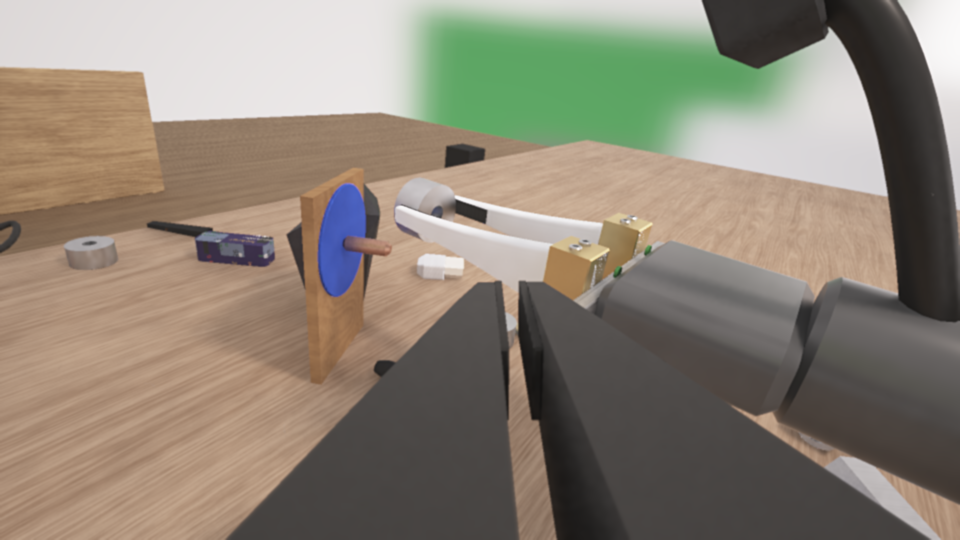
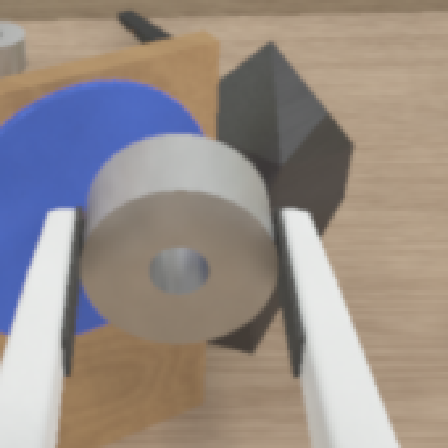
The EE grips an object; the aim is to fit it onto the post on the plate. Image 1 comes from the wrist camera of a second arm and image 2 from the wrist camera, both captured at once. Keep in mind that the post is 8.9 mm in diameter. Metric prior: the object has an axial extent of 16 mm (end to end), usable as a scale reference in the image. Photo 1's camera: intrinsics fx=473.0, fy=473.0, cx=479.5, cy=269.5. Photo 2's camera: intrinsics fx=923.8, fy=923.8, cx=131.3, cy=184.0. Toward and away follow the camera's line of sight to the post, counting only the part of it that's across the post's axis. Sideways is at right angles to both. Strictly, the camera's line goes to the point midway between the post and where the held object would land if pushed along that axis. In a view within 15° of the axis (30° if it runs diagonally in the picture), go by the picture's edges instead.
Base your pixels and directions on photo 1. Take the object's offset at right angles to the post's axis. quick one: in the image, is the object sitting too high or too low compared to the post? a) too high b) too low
a

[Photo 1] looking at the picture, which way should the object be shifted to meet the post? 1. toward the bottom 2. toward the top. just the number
1

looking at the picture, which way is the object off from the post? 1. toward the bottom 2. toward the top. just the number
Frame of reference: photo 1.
2

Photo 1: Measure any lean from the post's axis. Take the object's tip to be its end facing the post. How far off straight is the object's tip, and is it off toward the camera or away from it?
28°, away from the camera

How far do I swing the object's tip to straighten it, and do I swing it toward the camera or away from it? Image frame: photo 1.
28°, toward the camera

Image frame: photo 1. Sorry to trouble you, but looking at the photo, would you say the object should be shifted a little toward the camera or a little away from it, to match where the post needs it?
away

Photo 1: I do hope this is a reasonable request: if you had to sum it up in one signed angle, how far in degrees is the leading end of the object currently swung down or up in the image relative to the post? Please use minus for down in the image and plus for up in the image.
+11°
